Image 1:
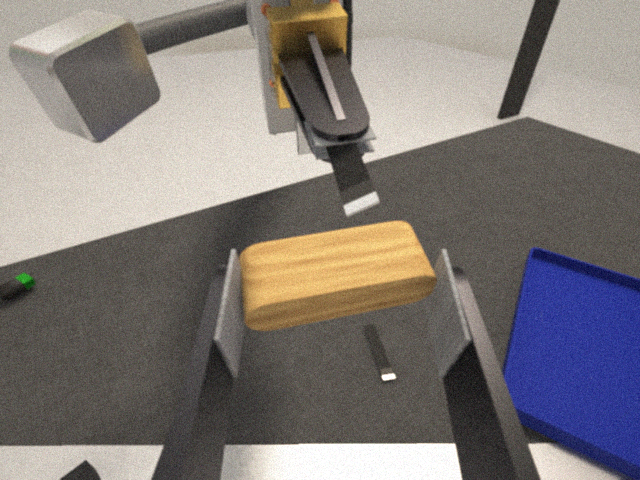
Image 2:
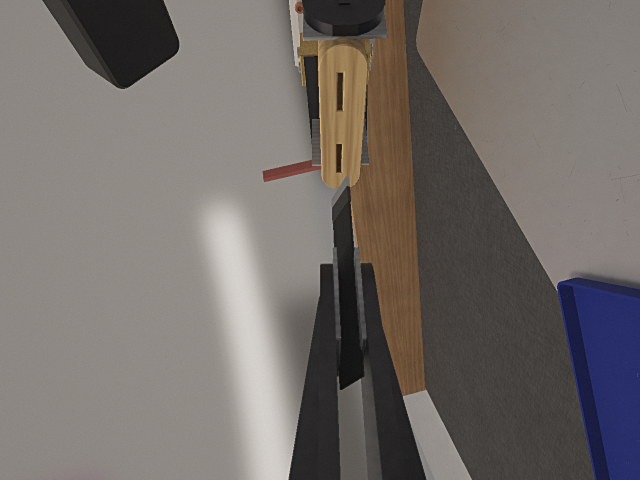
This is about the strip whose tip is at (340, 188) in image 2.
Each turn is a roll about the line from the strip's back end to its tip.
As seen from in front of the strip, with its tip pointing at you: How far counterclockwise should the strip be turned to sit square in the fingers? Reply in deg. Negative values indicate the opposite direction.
-24
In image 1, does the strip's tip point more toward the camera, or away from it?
Toward
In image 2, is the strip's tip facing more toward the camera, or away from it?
Away
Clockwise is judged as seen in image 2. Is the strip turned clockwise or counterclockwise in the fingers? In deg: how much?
24 degrees clockwise
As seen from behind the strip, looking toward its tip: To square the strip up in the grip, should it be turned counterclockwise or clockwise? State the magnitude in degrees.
24 degrees counterclockwise
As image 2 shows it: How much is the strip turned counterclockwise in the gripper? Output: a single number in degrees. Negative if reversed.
-24
